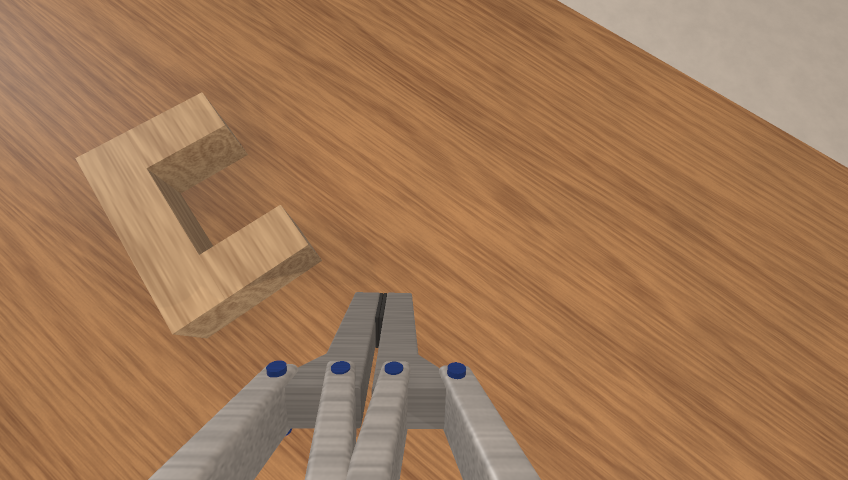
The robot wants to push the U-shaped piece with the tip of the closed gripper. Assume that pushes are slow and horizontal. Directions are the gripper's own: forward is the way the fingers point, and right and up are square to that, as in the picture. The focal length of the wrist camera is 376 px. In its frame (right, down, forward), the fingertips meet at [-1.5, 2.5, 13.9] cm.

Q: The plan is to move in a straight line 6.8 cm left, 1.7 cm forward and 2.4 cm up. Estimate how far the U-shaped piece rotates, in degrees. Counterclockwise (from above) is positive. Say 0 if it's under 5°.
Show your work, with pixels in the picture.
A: The push goes from [383, 307] to [211, 229].
In the picture, it goes mostly left.
The center of mass is at [193, 218]. Projected to the push's height, it's at [188, 214].
The push's line passes through the center of mass.
Pushing left, through the center of mass, slides it with almost no turn.
Answer: 0
